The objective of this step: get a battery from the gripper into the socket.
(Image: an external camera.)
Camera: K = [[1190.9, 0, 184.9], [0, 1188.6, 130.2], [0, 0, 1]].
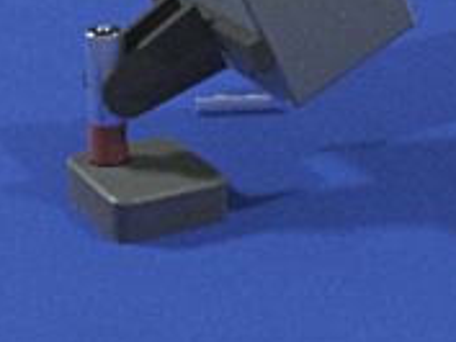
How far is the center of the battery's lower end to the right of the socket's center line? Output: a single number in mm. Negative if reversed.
-0.3
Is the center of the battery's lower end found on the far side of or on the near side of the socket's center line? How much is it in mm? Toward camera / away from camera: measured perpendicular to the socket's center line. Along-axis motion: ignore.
Hard to tell from this view: probably between 6.0 mm to the near side and 5.0 mm to the far side. I'd look again from closer, or from another side.
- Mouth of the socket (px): x=110, y=159
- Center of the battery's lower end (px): x=109, y=158
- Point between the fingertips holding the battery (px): x=97, y=98
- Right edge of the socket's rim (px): x=131, y=158
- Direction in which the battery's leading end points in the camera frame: [0.01, 0.93, 0.36]
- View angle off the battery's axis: 68°
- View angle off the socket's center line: 68°
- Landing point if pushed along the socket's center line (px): x=109, y=159
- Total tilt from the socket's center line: 0°
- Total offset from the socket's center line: 0.6 mm
